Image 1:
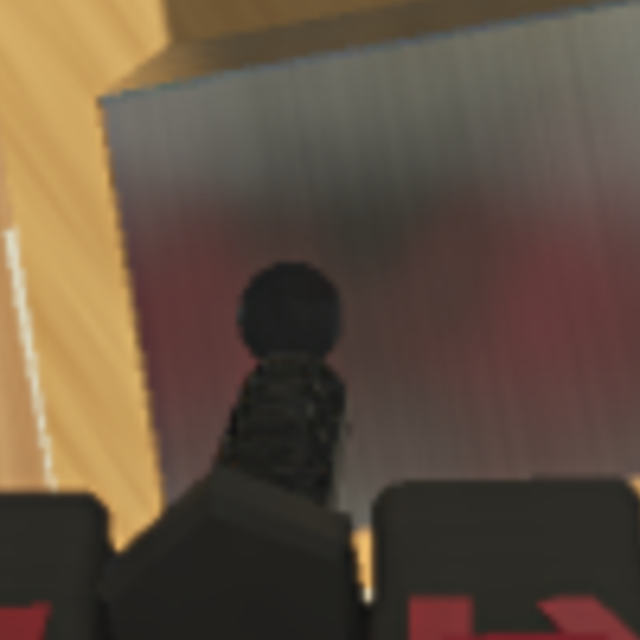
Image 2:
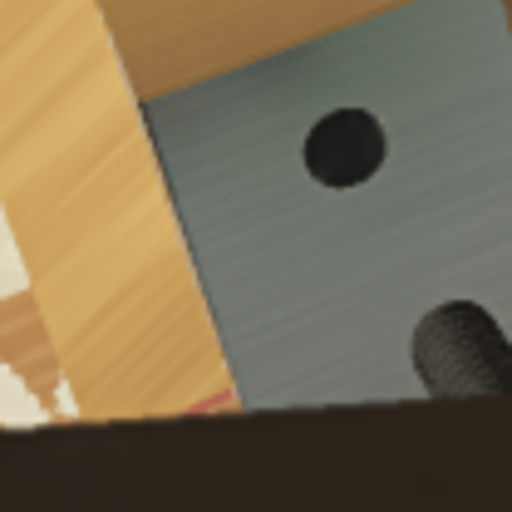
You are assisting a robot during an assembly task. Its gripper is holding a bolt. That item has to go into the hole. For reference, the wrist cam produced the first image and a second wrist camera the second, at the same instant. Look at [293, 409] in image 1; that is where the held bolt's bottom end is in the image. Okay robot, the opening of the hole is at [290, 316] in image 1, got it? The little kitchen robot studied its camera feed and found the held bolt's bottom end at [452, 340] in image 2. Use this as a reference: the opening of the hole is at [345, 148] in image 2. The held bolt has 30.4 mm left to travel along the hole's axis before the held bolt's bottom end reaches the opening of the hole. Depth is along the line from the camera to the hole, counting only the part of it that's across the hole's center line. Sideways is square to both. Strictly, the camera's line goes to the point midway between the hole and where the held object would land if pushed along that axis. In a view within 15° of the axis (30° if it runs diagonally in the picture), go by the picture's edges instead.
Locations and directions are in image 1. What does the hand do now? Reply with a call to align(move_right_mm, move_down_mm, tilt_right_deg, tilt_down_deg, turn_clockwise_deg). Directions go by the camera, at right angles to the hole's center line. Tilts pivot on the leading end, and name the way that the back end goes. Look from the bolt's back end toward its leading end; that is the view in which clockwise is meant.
align(-1.7, 0.2, 0, 0, 0)
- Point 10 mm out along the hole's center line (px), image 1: [281, 344]
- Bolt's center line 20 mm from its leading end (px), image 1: [271, 496]
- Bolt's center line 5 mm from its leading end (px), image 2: [473, 375]
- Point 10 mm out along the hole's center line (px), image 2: [375, 197]
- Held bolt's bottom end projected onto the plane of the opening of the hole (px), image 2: [349, 167]
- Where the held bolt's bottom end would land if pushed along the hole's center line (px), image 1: [317, 314]
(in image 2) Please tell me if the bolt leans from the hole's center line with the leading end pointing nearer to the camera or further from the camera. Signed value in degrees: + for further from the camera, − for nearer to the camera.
0
